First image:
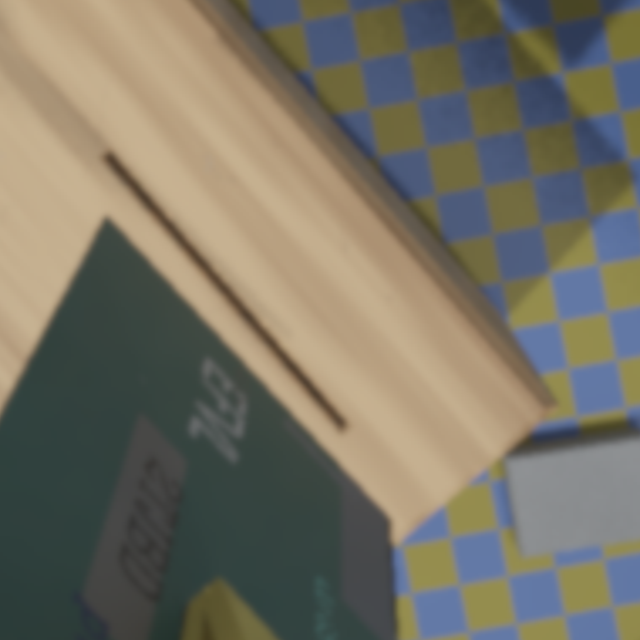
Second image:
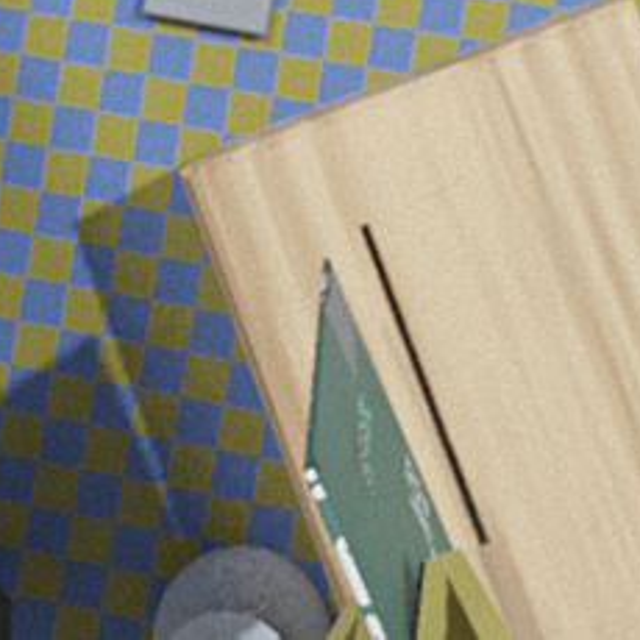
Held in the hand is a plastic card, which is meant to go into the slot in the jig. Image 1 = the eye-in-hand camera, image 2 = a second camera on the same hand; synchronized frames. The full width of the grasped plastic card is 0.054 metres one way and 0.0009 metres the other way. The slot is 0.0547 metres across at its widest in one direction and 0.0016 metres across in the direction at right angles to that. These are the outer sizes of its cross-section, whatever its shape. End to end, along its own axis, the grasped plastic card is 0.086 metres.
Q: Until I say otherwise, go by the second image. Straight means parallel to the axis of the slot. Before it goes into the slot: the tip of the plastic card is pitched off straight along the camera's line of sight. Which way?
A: Away from the lens
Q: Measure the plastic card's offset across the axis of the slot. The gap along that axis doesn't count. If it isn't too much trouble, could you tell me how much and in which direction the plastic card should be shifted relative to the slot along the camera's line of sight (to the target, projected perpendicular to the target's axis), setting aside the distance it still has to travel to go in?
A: 1 mm away from the camera
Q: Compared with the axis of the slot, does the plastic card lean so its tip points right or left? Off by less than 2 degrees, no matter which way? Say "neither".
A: Left
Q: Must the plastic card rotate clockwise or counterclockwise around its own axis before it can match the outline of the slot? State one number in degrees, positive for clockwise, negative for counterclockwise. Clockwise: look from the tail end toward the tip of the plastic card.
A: 2
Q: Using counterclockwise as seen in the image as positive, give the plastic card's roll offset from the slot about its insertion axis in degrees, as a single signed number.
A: 2
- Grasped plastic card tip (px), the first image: (246, 366)
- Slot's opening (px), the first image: (226, 291)
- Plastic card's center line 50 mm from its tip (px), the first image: (213, 575)
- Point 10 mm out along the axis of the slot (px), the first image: (227, 312)
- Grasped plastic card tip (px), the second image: (400, 432)
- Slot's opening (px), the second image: (422, 384)
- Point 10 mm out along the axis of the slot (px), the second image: (419, 403)
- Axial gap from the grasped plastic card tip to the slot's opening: 28 mm
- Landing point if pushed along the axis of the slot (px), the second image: (412, 374)
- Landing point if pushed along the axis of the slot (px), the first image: (240, 297)
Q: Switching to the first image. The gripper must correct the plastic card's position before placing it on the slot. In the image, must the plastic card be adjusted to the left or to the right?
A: To the left
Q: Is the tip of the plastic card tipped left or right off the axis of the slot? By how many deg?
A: Right, 6 degrees
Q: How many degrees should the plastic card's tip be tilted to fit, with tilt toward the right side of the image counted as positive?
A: -6°
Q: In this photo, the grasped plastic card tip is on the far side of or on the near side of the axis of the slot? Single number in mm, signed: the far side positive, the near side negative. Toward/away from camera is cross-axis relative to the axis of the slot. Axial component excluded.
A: 1
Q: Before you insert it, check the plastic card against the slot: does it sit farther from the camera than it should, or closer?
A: Farther
